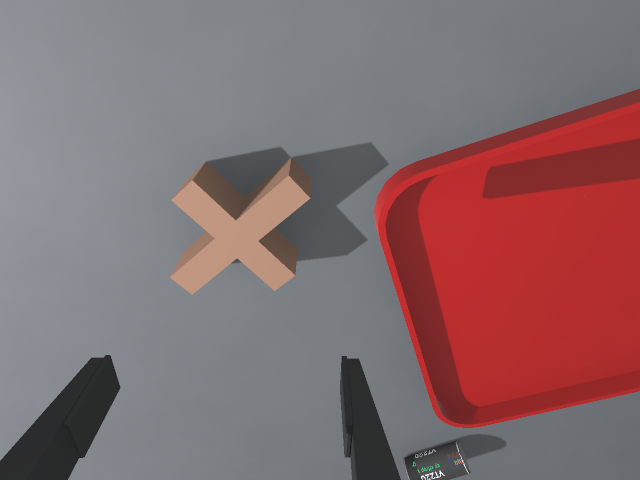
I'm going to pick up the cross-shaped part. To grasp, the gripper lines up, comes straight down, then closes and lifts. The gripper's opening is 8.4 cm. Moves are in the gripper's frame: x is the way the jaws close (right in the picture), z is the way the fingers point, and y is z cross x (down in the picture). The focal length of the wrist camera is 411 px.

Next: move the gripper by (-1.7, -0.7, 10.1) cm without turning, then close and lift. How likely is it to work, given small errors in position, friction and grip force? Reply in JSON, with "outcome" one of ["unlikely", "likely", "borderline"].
{"outcome": "likely"}

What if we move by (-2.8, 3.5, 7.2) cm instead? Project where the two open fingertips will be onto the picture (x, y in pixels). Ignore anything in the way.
(134, 318) and (282, 319)

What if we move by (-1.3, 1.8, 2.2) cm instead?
(116, 362) and (306, 363)

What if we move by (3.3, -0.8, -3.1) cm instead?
(178, 429) and (455, 429)

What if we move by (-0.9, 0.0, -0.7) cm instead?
(84, 385) and (318, 386)
